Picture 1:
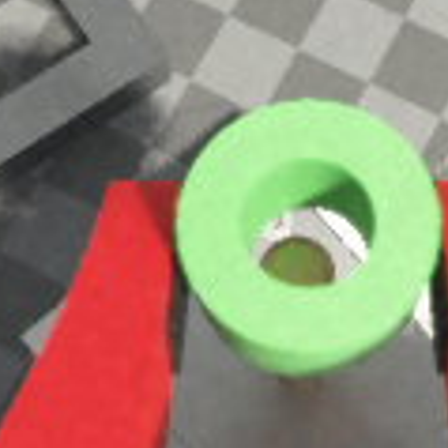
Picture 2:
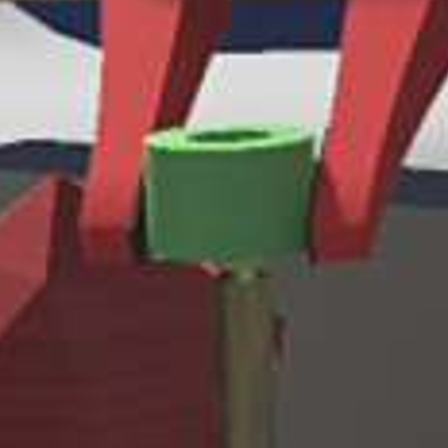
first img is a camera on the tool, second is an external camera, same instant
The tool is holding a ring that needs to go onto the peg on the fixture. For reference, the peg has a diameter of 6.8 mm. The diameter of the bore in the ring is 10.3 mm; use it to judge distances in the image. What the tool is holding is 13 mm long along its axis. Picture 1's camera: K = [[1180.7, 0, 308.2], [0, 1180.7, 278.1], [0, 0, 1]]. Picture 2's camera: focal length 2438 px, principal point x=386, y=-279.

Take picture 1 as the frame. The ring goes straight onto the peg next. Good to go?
Yes. It's lined up and straight, so slide it straight on.
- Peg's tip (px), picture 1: x=296, y=270
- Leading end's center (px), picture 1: x=308, y=265
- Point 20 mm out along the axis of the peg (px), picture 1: x=293, y=200
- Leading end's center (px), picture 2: x=232, y=246
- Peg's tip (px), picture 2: x=242, y=266
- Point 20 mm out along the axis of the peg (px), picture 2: x=236, y=93
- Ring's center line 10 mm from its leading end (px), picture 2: x=230, y=160
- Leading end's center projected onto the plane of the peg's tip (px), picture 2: x=233, y=266
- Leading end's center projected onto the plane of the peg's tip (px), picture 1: x=308, y=272
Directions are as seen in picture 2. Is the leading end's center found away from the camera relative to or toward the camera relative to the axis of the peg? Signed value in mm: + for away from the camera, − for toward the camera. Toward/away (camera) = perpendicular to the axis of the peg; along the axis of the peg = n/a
+0.4
